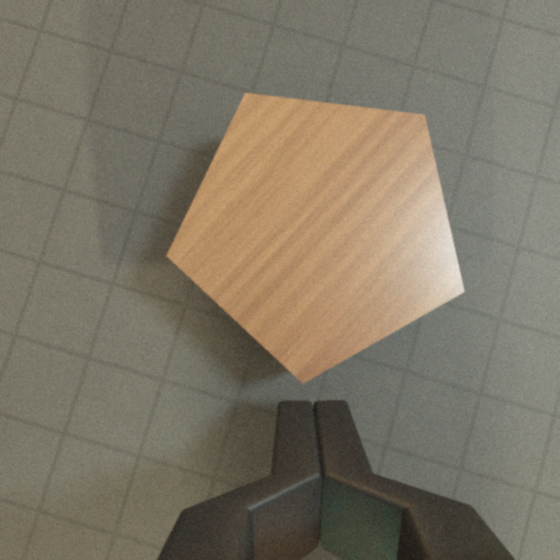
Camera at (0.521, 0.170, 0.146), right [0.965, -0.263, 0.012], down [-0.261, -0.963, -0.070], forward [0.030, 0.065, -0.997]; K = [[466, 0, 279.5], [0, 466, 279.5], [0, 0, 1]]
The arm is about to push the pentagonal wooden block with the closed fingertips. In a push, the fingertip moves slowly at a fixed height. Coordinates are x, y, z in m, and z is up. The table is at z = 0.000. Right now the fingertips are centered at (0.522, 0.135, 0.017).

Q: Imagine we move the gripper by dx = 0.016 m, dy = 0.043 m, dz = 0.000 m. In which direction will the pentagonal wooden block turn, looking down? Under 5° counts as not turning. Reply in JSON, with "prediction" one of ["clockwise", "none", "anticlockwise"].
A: {"prediction": "none"}

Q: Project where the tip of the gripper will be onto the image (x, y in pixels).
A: (324, 266)

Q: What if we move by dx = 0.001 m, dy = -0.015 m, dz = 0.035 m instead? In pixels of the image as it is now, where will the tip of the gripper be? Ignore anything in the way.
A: (350, 558)

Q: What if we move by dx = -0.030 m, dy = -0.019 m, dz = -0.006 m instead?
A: (223, 526)
